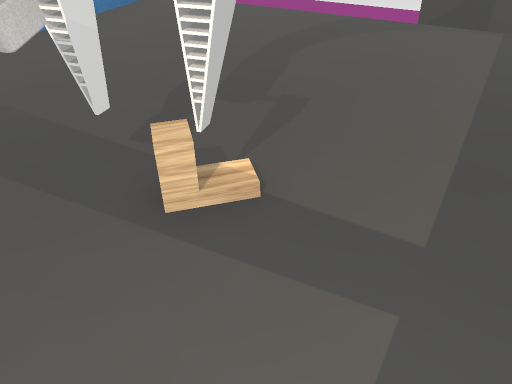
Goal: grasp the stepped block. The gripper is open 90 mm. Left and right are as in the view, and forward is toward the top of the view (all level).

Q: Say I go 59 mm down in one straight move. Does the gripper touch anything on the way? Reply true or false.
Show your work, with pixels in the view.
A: Path of the gripper's tip: (150, 118) to (161, 179)
Height above the table: 68 mm to 9 mm
After 53 mm, a finger hits the stepped block at (207, 189).
Answer: true
